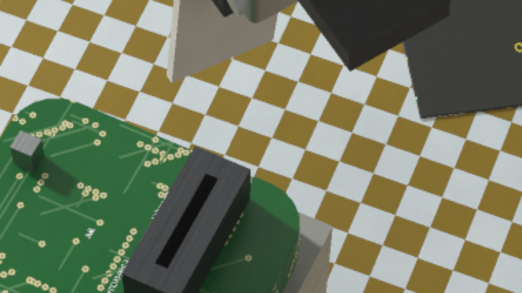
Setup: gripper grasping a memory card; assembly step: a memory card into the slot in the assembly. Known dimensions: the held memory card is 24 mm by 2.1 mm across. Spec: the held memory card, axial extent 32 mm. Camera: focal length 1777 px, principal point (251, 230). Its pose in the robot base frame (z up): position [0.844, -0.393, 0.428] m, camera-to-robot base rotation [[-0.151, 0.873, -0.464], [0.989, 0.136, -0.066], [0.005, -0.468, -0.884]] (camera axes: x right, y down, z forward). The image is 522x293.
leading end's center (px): (220, 58)
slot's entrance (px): (187, 220)
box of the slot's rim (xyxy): [154, 173, 218, 268]
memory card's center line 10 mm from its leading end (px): (224, 28)
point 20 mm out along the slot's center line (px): (184, 175)
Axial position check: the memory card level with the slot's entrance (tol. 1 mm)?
no
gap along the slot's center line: 41 mm
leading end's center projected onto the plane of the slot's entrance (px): (222, 160)
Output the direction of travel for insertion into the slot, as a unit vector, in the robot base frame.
[0.00, 0.00, -1.00]
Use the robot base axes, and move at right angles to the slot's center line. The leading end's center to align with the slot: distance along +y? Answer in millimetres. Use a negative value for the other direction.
-5
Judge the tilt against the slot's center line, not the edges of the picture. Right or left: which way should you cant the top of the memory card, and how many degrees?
Left, 5 degrees
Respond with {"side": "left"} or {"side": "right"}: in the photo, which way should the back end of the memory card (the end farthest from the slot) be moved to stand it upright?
{"side": "left"}
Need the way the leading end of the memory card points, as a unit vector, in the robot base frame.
[0.06, -0.08, -0.99]
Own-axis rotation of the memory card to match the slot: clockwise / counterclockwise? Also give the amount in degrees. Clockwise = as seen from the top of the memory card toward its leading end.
counterclockwise, 34 deg
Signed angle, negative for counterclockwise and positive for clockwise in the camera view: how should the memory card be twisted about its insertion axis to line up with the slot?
-34°
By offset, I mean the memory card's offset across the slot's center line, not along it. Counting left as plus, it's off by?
-8 mm
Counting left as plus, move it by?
8 mm
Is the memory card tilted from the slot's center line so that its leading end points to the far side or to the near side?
near side
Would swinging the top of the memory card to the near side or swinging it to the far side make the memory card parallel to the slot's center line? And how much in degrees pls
near side, 3 deg
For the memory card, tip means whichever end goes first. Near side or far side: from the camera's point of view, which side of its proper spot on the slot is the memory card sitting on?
Far side
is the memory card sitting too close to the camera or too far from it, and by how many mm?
too far from the camera, 15 mm
